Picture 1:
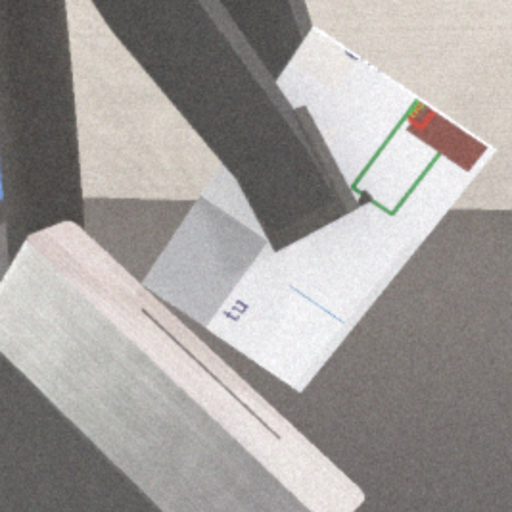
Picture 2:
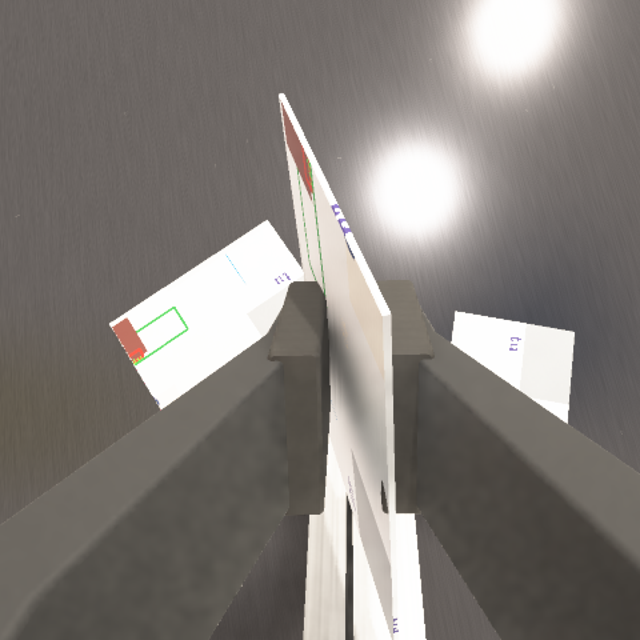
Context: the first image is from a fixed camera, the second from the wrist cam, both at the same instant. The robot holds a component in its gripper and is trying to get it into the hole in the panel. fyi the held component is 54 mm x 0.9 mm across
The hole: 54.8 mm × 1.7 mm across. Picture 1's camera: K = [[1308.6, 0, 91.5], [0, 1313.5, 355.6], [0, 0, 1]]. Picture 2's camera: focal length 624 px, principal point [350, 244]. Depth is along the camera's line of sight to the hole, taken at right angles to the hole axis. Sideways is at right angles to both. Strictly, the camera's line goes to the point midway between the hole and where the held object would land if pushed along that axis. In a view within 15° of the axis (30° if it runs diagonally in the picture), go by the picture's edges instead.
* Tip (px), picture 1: [220, 337]
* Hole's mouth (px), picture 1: [209, 372]
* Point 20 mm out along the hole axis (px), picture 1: [246, 324]
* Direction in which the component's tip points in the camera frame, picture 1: [-0.47, 0.70, 0.53]
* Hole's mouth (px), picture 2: [349, 527]
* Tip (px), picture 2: [354, 513]
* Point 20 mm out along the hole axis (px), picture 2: [348, 478]
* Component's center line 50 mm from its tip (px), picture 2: [339, 359]
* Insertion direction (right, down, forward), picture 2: [0.01, 0.79, 0.61]
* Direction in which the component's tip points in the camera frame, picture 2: [0.06, 0.78, 0.62]
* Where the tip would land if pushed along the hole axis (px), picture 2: [355, 541]
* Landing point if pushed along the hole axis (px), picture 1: [199, 366]
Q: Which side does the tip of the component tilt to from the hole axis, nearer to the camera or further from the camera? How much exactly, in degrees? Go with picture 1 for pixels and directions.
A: Nearer, 3 degrees
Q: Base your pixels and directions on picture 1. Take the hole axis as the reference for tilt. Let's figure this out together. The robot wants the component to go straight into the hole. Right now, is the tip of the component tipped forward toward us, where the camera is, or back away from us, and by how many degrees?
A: Forward toward us, 3 degrees.
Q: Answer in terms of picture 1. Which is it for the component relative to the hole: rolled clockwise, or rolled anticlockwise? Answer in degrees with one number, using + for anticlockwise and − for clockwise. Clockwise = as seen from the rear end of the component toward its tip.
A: 16
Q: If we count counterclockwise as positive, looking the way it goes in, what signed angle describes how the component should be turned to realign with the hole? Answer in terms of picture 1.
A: -16°
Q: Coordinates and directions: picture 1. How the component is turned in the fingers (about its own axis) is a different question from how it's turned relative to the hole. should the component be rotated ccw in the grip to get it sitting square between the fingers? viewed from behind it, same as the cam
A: no
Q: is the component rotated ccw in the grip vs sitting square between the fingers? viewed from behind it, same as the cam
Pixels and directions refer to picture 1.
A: yes
